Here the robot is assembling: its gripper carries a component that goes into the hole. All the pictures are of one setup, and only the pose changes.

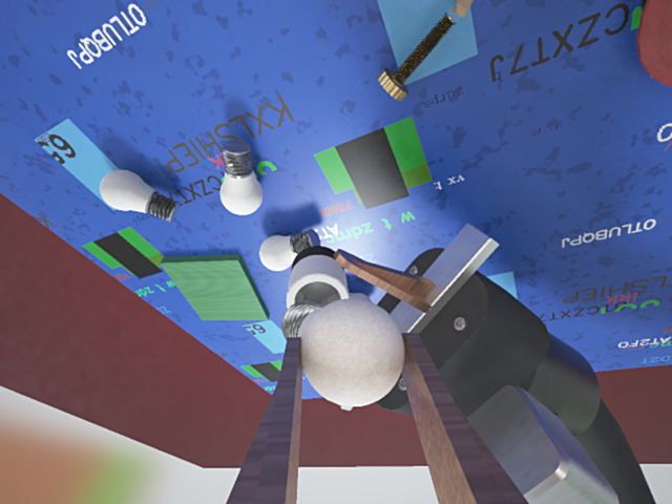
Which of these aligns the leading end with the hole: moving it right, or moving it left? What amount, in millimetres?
right, 4.5 mm

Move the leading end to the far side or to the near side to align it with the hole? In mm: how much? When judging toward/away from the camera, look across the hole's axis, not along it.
0.0 mm

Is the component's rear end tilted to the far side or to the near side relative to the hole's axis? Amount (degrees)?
near side, 23°
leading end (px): (302, 323)

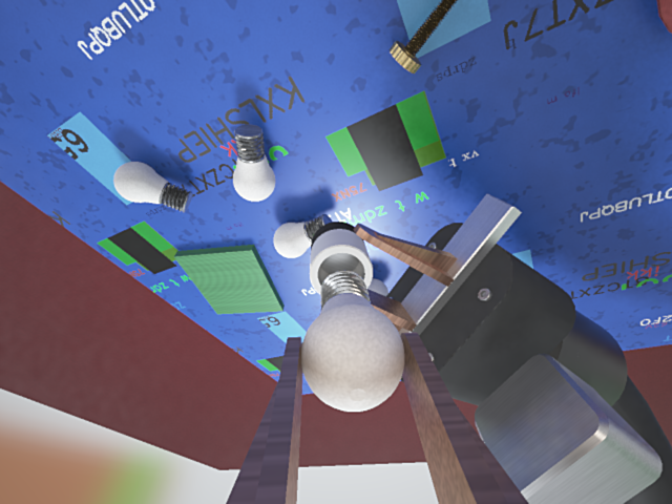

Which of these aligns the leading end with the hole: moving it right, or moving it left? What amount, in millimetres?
0.0 mm

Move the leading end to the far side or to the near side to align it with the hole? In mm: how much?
0.0 mm

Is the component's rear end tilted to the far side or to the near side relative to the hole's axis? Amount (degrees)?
0°
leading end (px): (343, 289)

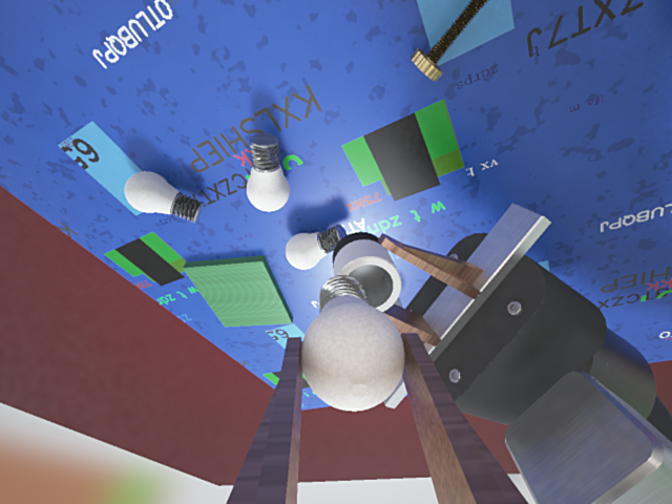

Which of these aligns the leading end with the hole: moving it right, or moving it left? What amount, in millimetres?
right, 8.6 mm

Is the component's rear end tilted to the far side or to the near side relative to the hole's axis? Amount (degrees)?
near side, 2°
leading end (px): (341, 295)

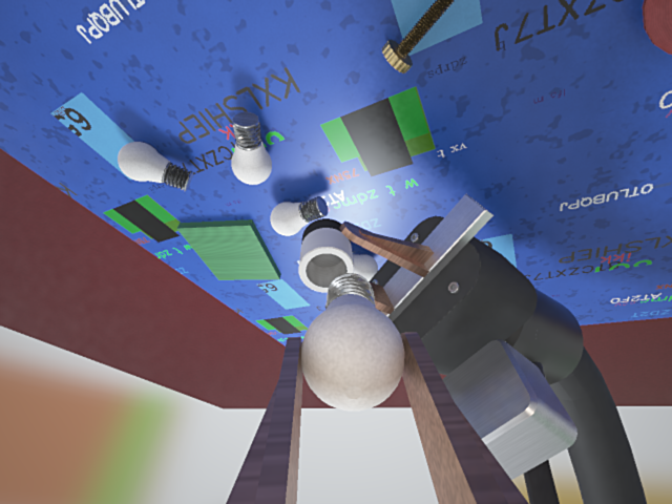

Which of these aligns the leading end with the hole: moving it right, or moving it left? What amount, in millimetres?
left, 7.4 mm

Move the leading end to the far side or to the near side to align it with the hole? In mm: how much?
far side, 7.9 mm

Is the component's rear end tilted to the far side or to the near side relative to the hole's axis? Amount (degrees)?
near side, 10°
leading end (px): (350, 292)

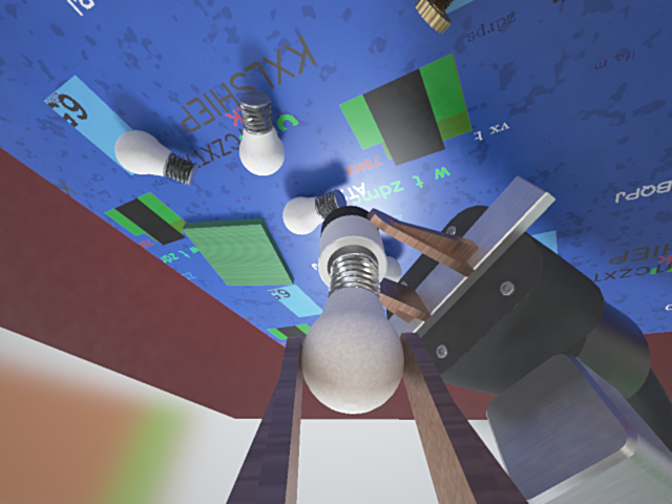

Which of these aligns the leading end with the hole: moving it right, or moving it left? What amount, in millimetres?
left, 0.6 mm

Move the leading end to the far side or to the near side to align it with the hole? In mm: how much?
far side, 1.9 mm

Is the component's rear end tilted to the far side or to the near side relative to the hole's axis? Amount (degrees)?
far side, 10°
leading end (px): (355, 268)

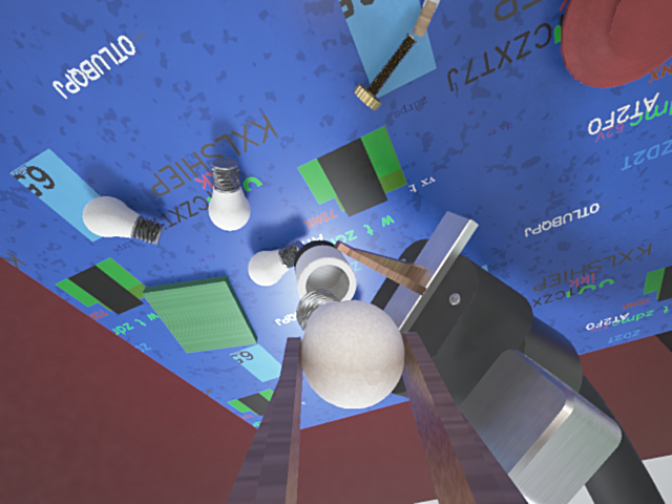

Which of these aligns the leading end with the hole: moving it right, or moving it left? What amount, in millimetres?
right, 5.6 mm

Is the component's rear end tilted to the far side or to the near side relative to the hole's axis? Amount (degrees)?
near side, 5°
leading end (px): (317, 310)

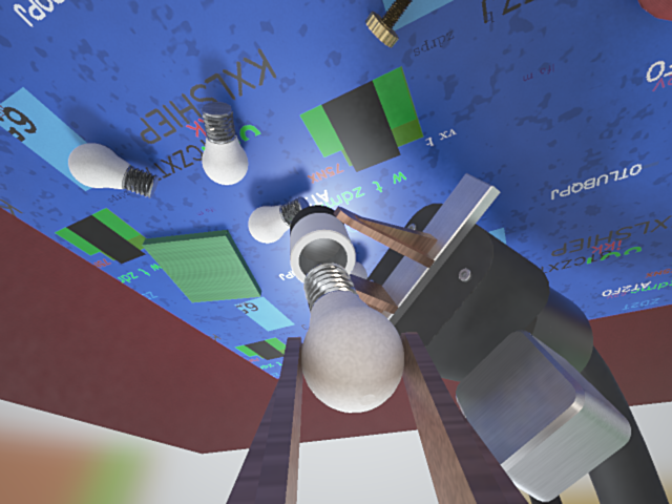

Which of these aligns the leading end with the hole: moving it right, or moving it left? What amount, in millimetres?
right, 0.4 mm

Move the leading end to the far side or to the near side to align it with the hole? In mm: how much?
near side, 1.9 mm

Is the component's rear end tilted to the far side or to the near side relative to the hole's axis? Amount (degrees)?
far side, 5°
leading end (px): (326, 281)

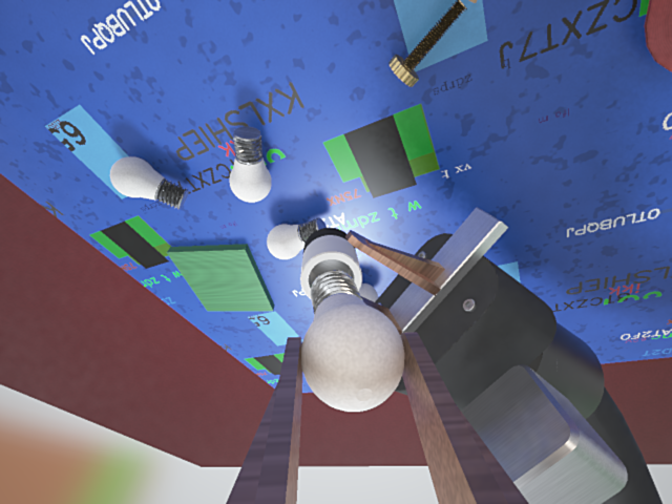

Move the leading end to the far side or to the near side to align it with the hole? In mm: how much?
far side, 3.3 mm

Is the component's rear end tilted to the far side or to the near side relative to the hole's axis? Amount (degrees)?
far side, 1°
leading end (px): (332, 289)
